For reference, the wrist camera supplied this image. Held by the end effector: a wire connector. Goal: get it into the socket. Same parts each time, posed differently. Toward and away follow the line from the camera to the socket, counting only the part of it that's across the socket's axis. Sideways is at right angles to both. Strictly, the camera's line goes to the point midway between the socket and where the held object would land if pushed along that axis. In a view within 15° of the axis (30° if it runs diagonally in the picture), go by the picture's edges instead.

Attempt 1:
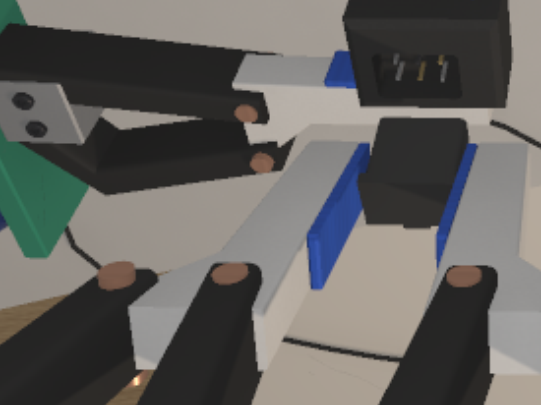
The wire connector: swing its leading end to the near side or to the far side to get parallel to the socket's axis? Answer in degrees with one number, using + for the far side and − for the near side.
2
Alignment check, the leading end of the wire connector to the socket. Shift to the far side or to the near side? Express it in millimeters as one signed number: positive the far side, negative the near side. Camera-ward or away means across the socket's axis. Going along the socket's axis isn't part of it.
-3.7
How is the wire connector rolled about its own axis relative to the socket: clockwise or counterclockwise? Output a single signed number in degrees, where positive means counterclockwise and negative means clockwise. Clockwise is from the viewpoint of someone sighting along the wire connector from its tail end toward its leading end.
0

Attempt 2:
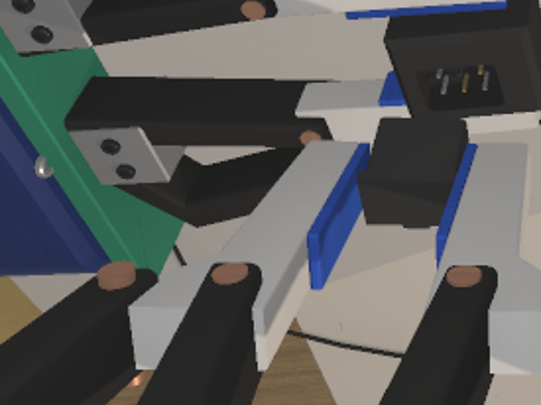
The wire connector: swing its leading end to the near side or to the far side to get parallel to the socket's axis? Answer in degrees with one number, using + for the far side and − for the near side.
0
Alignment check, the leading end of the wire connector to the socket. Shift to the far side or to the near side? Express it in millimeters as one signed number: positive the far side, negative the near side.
3.2
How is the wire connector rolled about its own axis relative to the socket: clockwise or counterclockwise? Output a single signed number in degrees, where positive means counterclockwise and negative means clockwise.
-8

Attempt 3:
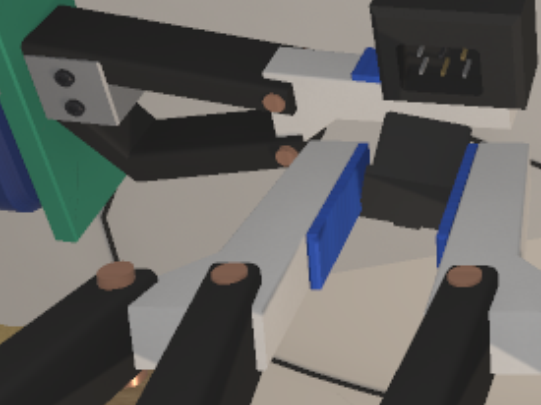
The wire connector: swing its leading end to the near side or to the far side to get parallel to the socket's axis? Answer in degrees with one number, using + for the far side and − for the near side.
2
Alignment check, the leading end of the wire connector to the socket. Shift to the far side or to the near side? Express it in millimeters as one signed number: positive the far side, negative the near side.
-5.4
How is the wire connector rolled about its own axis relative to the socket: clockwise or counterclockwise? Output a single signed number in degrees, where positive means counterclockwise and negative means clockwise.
-14

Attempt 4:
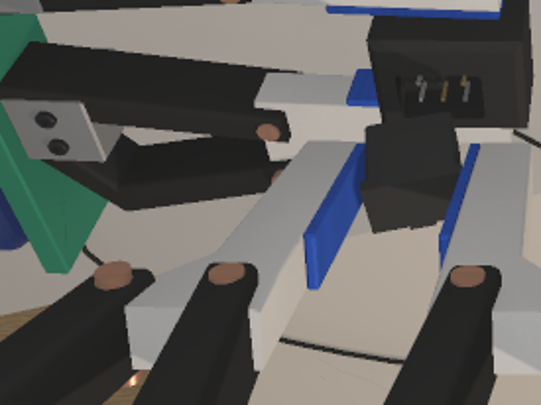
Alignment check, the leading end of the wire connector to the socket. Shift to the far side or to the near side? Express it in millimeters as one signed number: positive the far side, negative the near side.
-2.2
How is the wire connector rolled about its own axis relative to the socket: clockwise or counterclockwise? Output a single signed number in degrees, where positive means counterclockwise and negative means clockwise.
3

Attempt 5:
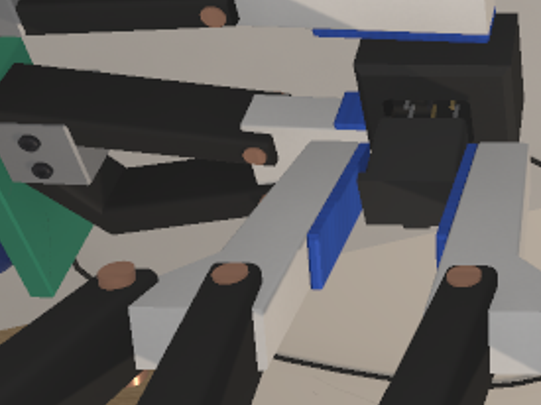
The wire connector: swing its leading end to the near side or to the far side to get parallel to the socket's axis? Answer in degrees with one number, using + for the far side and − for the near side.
0
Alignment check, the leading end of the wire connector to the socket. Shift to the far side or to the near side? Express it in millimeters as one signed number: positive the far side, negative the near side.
0.0
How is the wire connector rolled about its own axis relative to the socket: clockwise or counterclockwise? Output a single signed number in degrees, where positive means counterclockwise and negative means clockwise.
0

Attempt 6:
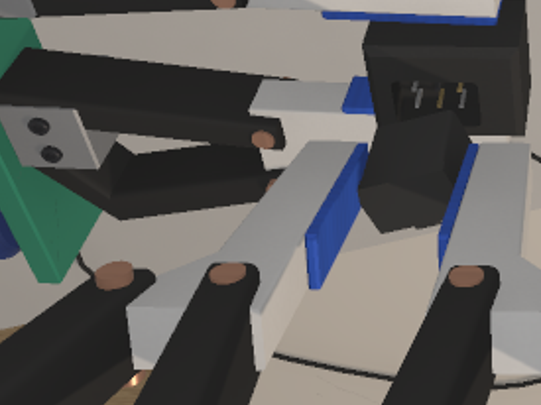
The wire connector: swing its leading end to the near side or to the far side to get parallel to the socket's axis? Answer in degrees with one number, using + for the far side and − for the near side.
-1
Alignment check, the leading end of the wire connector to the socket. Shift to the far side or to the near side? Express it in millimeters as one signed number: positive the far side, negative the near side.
-2.4
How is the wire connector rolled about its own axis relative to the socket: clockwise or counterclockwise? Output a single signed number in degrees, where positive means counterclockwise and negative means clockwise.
19

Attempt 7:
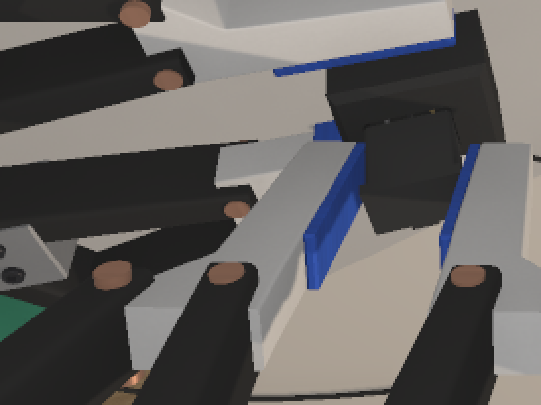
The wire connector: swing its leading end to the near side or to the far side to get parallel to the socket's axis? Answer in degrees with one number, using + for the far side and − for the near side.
0
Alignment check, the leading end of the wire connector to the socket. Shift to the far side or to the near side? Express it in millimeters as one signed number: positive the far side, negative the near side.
-0.1
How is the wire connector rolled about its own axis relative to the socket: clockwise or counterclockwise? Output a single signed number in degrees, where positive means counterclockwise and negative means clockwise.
0

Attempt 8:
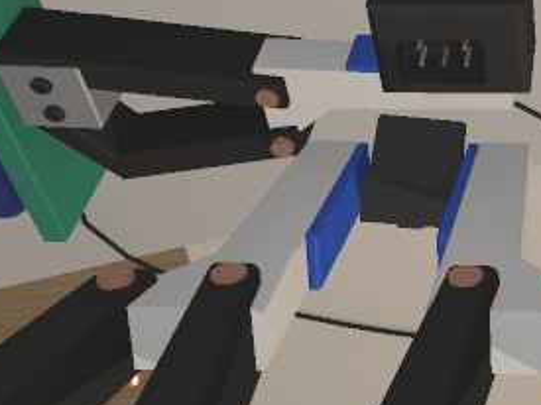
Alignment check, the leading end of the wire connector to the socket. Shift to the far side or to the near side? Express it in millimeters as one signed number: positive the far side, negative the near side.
-8.8
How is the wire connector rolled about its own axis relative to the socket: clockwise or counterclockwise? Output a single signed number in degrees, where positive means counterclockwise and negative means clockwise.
-11
